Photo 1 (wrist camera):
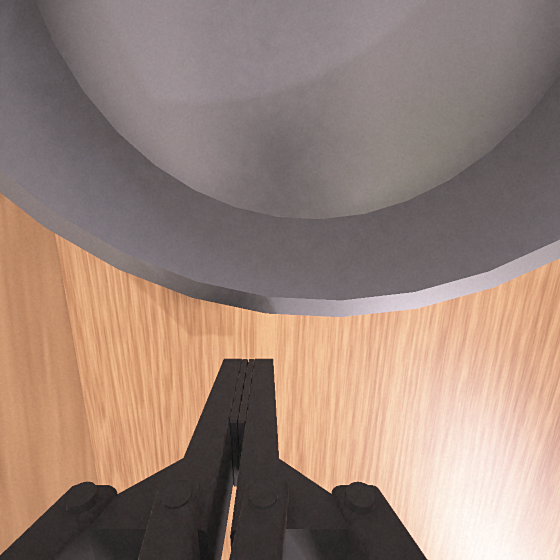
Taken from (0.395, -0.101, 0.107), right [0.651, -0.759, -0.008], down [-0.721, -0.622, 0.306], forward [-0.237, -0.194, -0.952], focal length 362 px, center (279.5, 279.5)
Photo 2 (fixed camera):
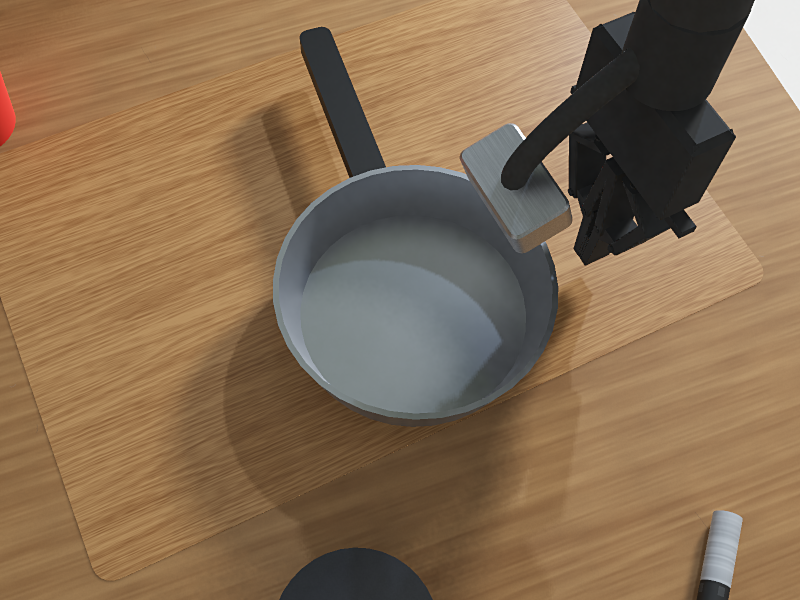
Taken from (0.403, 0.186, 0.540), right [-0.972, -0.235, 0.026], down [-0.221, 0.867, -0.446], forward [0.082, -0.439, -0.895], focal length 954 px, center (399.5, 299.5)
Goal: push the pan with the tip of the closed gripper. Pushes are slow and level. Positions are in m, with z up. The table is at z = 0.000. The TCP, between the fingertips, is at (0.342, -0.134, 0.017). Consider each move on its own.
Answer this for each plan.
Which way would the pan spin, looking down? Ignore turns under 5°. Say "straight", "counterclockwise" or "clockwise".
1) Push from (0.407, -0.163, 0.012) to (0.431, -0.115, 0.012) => straight
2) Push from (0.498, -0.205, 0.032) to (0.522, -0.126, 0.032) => counterclockwise
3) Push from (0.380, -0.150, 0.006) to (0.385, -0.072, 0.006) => clockwise
